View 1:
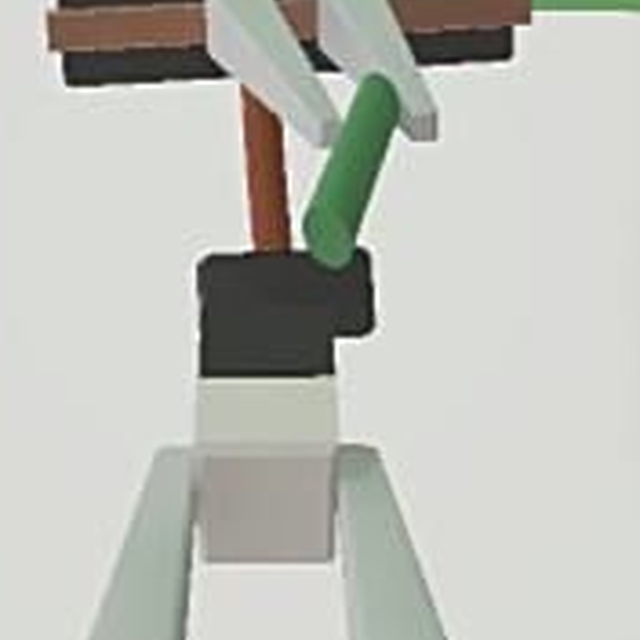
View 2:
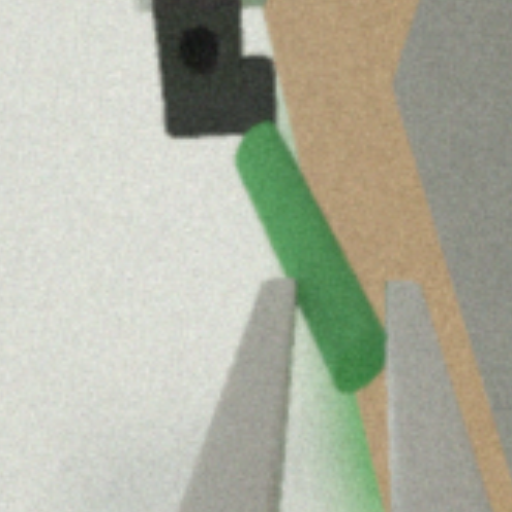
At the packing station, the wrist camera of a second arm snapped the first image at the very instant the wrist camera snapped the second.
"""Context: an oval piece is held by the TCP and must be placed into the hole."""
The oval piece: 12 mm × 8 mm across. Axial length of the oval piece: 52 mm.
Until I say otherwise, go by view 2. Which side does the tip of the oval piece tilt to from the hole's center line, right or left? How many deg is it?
14 degrees left
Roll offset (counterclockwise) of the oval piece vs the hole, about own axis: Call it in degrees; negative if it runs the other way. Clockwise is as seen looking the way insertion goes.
-22
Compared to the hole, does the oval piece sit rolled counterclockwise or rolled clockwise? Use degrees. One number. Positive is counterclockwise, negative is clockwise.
-22
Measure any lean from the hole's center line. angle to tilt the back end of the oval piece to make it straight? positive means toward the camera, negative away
-4°
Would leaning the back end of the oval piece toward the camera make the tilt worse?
Yes
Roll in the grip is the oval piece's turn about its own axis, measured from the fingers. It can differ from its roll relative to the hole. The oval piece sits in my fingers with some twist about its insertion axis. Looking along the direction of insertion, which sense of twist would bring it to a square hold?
Counterclockwise
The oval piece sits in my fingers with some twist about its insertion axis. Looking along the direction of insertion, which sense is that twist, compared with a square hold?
Clockwise
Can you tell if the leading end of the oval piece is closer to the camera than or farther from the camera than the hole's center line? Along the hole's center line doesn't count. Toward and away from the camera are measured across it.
closer
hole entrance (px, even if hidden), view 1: (266, 363)
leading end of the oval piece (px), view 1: (326, 237)
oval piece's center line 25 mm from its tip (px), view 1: (354, 164)
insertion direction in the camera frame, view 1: [0.00, 0.59, -0.80]
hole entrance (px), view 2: (200, 52)
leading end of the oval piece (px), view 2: (257, 150)
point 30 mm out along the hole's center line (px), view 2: (201, 150)
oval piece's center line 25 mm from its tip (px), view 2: (303, 242)
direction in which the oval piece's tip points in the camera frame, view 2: [-0.36, -0.56, 0.75]
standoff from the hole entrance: 39 mm
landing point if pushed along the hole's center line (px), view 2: (248, 21)
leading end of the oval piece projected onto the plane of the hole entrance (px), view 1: (337, 400)
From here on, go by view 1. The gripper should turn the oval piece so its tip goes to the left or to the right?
So the tip goes to the right.
